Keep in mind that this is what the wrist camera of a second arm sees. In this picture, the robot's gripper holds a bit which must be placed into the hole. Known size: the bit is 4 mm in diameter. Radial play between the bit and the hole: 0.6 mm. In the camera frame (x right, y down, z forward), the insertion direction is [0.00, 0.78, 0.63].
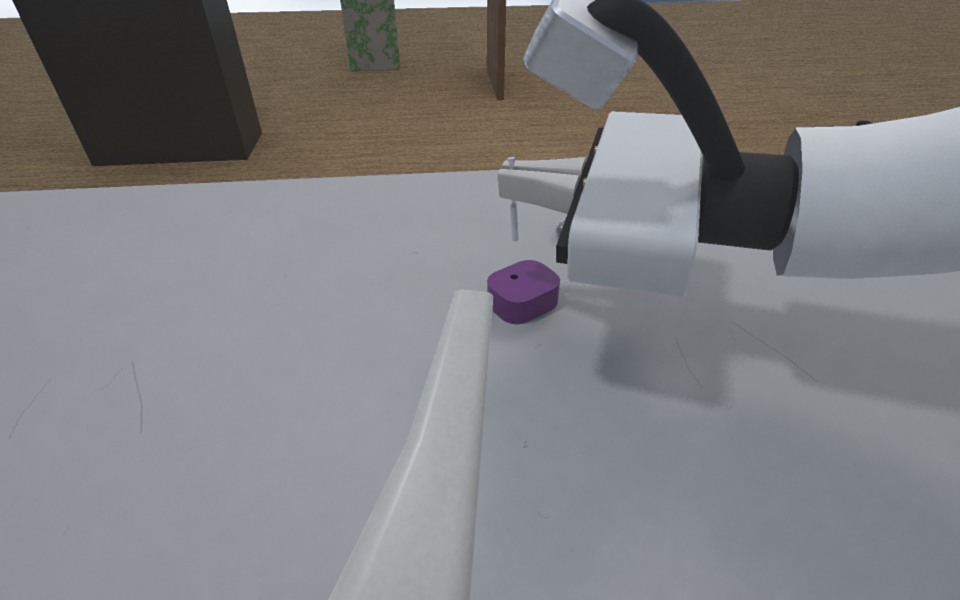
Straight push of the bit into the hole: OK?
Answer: No. Tilt the bit's top 4.3 deg to the right and 3.3 deg away from the viewer, pivoting on its leading end. Move the bit 1.0 mm toward the viewer. Then push it straight in.
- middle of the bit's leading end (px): x=515, y=239
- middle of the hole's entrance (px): x=514, y=276
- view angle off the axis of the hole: 53.3 deg
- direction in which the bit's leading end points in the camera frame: [0.08, 0.74, 0.67]
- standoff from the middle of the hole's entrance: 26.6 mm
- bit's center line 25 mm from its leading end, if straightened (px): x=516, y=202
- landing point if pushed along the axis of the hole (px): x=513, y=275
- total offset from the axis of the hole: 1.1 mm
